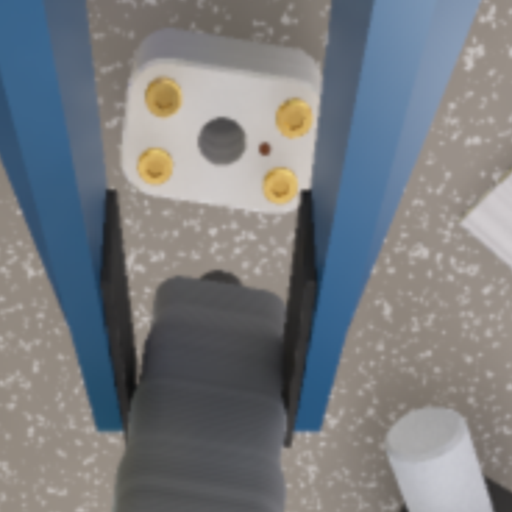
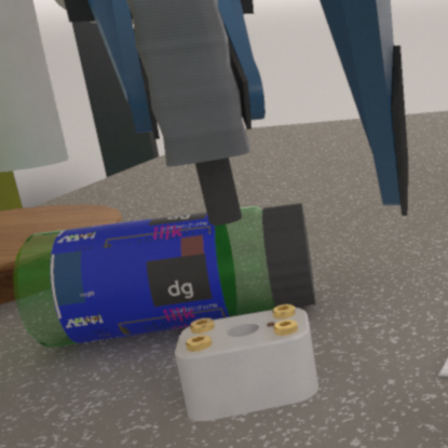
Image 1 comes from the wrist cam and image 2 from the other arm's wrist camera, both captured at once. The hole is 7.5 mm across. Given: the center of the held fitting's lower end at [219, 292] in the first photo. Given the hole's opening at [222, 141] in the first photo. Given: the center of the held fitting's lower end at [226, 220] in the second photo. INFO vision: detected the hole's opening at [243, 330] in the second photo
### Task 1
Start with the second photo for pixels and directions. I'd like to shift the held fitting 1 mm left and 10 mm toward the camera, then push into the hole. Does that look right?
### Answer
No. That move goes the wrong way. Tilt the held fitting's back end 2.8 degrees right, pivoting on its tip. Shift the held fitting 1 mm left and 10 mm away from the camera. Then push it straight in.
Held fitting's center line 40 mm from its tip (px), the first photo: [198, 477]
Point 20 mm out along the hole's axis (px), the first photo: [221, 195]
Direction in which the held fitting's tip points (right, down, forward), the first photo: [0.06, -0.63, 0.78]
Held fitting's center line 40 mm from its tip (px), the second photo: [180, 26]
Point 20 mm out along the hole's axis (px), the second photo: [228, 250]
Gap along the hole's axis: 29 mm
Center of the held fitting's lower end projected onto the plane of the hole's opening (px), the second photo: [248, 345]
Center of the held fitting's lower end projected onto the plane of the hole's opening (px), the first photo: [220, 202]
